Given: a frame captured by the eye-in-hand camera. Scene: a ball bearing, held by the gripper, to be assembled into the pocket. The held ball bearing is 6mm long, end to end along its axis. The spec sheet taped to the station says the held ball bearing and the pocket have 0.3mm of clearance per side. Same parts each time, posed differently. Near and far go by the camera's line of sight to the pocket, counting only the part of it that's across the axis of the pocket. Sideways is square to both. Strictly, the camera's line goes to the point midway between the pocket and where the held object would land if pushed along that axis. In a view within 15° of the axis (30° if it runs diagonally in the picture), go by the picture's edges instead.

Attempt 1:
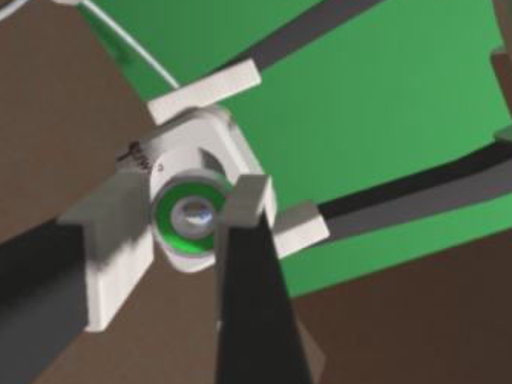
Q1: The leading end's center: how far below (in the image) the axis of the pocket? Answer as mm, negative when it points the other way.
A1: 0.6

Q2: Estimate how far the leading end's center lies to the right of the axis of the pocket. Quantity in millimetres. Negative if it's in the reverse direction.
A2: 6.6

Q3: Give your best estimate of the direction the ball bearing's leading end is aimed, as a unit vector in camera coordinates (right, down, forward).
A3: [-0.10, -0.19, 0.98]

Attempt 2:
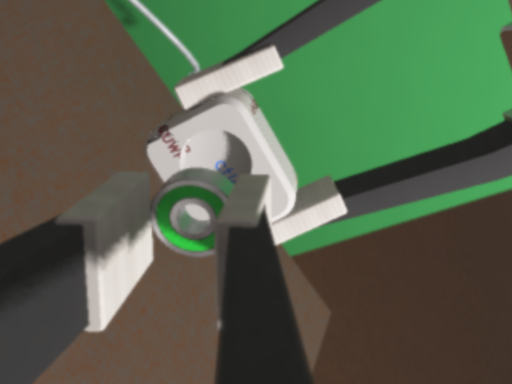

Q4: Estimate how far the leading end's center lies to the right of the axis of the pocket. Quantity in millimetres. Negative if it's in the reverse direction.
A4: 1.7

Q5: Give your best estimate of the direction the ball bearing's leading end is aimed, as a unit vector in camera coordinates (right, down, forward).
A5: [0.02, -0.34, 0.94]

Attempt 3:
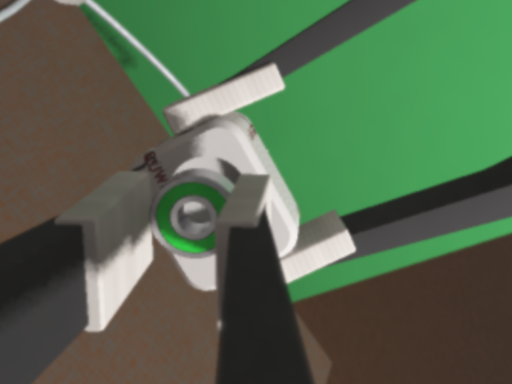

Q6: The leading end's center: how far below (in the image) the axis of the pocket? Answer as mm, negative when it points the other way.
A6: 0.0

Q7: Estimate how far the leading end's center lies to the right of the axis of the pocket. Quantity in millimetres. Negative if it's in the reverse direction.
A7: 0.0

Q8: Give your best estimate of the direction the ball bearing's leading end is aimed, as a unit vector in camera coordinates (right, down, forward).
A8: [-0.05, -0.21, 0.98]
